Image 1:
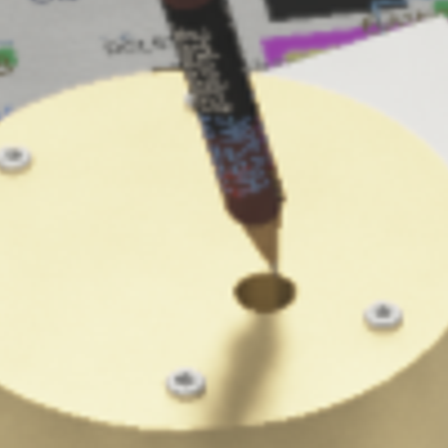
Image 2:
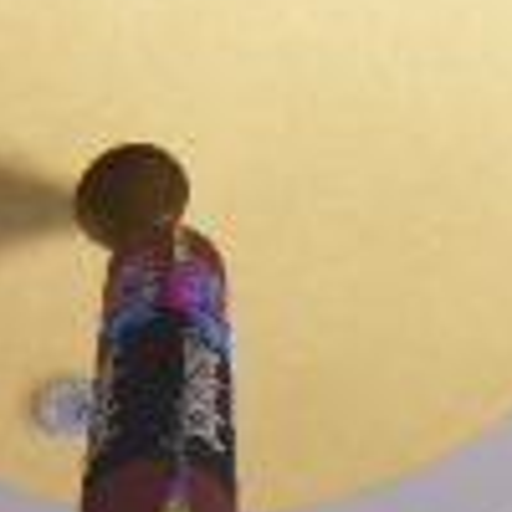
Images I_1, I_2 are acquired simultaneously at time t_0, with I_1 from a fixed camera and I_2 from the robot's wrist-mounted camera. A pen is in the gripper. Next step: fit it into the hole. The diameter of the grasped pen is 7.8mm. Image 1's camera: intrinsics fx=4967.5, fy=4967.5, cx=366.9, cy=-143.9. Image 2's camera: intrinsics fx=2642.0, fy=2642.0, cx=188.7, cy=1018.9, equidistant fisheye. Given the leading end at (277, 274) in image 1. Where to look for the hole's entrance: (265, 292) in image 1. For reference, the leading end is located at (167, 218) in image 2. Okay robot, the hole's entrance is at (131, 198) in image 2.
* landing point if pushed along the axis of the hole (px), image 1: (277, 281)
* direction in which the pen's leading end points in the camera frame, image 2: [0.00, -0.53, 0.85]
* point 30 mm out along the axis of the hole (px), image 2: (264, 378)

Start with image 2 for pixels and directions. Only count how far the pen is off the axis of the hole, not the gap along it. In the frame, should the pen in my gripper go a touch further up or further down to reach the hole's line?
up

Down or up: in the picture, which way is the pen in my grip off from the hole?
down
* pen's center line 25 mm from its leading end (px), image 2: (164, 318)
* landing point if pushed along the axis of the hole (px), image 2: (163, 212)

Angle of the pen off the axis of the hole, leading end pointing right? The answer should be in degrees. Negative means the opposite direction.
16

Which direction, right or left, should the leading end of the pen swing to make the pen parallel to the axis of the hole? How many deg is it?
16 deg left
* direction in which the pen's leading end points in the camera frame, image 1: [0.16, 0.62, 0.77]
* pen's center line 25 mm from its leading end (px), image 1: (242, 161)

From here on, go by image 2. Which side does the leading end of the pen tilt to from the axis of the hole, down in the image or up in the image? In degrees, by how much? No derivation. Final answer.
9 deg down

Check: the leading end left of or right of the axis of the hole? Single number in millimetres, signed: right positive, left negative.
2.3

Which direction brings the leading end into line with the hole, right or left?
left

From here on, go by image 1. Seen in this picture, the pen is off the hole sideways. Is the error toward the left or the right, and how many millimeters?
Toward the right, 1.5 mm

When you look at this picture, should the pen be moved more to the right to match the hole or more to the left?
left
